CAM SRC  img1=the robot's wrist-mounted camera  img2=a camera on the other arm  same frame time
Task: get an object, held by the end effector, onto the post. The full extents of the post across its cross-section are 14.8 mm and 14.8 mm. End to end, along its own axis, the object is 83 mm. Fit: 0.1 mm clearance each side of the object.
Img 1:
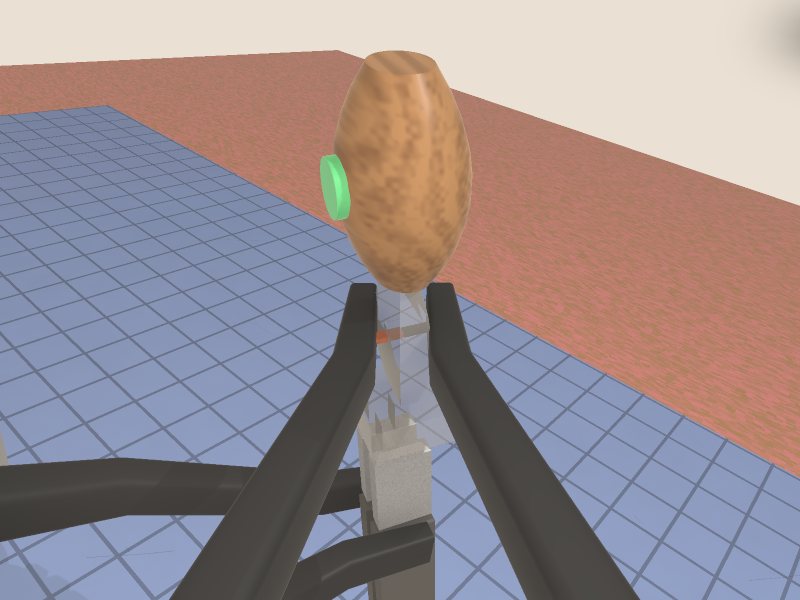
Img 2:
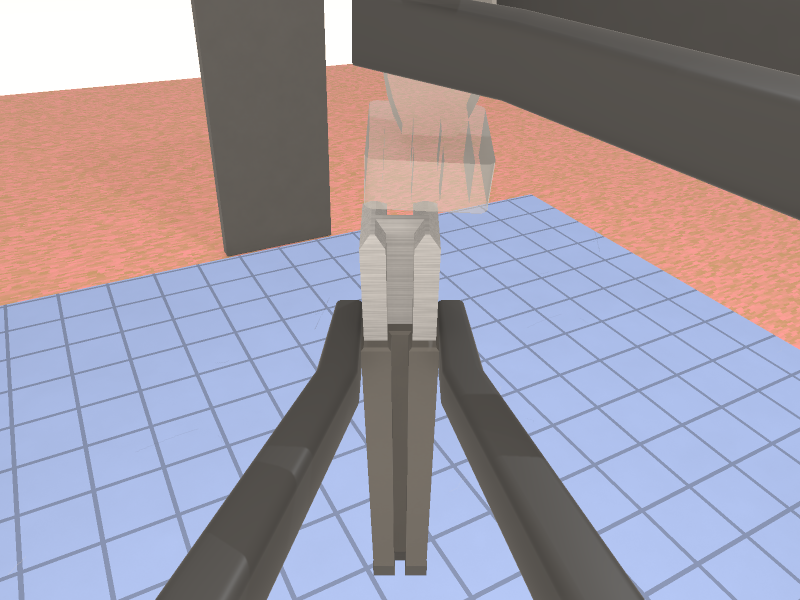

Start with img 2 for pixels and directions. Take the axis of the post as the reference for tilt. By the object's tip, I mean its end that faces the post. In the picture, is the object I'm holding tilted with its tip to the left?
Yes
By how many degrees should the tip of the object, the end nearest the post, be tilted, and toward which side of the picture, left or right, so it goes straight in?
3° to the right
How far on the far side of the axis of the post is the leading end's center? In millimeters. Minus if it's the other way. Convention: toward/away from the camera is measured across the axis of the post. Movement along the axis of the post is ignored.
1
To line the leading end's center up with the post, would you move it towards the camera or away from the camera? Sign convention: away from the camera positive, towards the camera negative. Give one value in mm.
-1
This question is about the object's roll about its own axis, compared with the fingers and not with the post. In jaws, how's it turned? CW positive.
-20°
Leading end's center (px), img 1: (402, 420)
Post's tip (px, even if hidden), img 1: (392, 432)
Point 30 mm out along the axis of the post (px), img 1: (388, 335)
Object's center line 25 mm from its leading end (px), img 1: (401, 338)
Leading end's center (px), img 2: (424, 178)
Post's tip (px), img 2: (399, 217)
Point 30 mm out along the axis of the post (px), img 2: (399, 57)
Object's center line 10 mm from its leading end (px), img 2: (428, 127)
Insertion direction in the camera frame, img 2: [0.00, 0.74, 0.68]
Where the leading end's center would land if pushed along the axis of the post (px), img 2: (423, 213)
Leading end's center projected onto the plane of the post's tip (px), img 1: (403, 443)
